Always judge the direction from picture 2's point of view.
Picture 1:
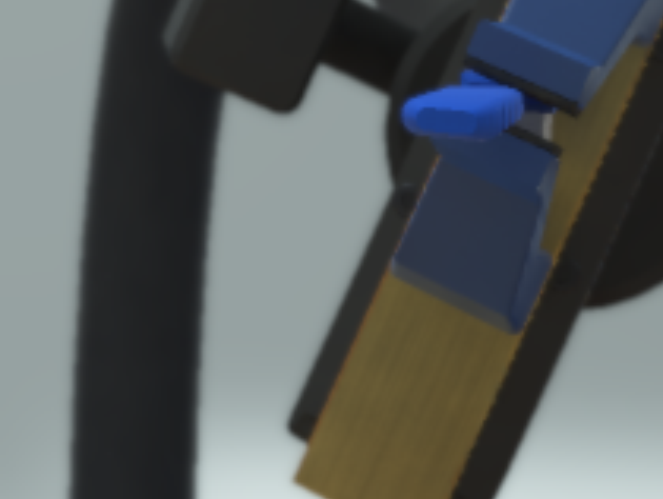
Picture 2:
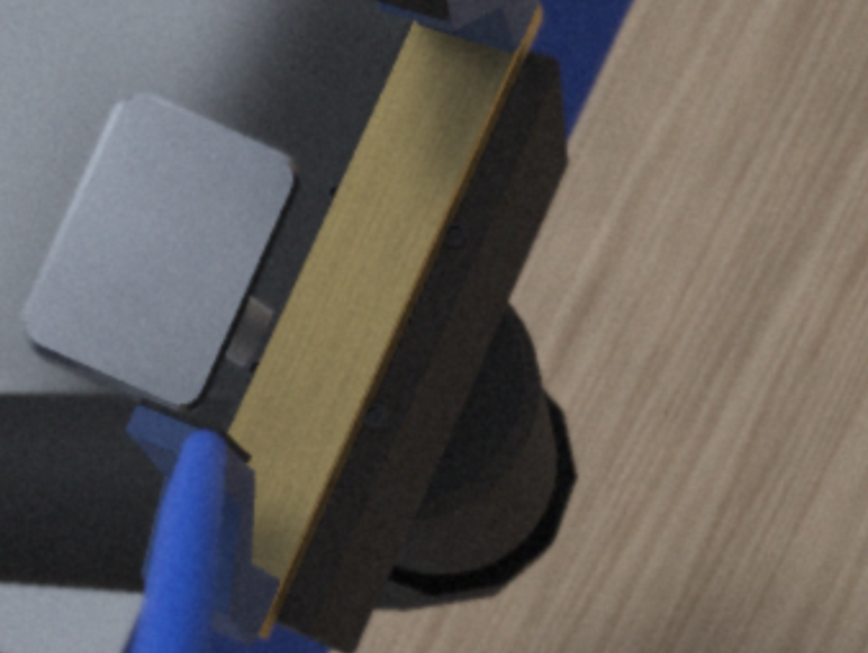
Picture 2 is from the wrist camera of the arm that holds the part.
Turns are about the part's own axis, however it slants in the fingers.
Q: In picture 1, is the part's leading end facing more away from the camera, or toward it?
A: toward

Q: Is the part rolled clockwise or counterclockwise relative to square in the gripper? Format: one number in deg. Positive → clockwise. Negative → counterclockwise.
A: 19
